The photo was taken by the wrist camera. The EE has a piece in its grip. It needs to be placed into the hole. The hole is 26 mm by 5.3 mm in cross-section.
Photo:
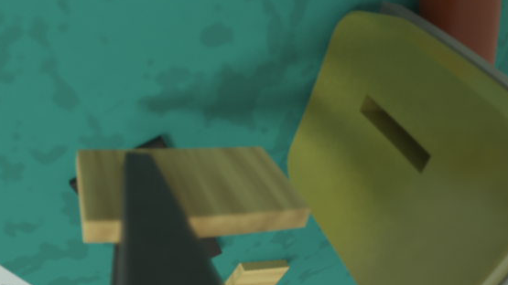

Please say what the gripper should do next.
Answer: Tilt the piece's back end 5.2 degrees toward the camera, pivoting on its leading end. Twist it 9.5 degrees clockwise, as seen from its back end. Shift the piece 9.4 mm up in the image and 8.3 mm toward the camera. Then slide it straight in.

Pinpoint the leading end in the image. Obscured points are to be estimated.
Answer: (282,183)

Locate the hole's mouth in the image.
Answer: (393,131)

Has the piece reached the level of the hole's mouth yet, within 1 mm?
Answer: No

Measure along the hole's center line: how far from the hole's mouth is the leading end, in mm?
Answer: 29.7 mm

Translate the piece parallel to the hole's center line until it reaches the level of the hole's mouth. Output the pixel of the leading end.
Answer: (372,171)
